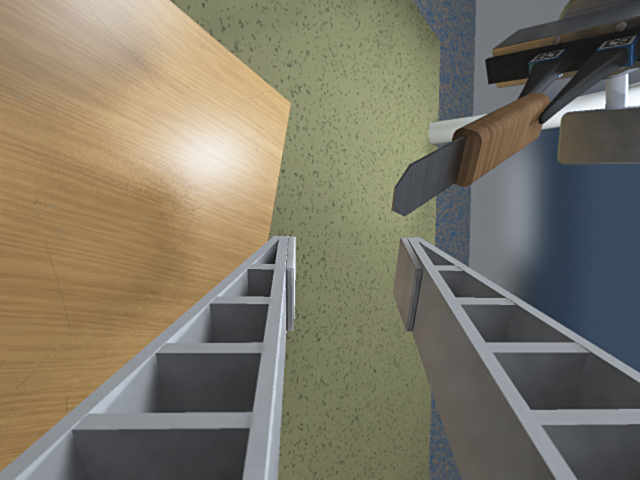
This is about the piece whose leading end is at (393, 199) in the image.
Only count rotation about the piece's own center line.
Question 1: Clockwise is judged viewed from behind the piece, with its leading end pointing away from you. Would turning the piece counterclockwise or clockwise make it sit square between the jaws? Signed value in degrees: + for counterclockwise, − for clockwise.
-18
